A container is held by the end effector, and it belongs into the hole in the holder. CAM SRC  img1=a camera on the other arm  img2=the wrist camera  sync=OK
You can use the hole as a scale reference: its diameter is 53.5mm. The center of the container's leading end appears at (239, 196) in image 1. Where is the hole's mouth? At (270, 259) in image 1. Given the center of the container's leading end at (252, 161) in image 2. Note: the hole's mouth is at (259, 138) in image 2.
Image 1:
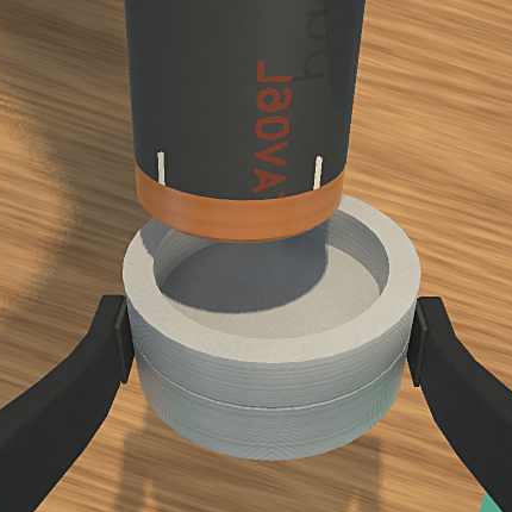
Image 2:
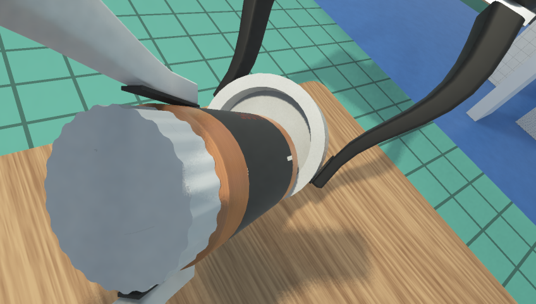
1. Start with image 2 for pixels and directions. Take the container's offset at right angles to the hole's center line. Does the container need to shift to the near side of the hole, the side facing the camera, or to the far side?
near
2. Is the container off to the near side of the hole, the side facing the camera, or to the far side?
far
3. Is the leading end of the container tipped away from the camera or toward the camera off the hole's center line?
Toward
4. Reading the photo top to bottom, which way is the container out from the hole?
Toward the bottom
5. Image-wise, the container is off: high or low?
Low
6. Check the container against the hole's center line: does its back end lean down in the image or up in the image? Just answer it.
Down
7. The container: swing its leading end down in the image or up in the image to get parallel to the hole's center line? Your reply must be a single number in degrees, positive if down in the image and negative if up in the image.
2
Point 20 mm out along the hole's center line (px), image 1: (271, 182)
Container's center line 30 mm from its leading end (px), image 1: (242, 62)
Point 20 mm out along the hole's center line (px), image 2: (246, 138)
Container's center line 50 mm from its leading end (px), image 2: (194, 177)
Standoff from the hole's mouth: 11.1 mm
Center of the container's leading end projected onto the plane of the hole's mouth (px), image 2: (259, 160)
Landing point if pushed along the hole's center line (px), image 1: (240, 236)
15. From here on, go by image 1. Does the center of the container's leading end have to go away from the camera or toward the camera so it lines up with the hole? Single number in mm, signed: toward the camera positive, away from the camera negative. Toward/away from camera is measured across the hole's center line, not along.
8.9
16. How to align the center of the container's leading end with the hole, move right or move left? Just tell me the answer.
Right
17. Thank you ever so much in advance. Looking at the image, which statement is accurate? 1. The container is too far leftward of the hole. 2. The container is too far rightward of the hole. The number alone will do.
1
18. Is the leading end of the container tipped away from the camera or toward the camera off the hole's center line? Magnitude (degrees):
Toward, 5°
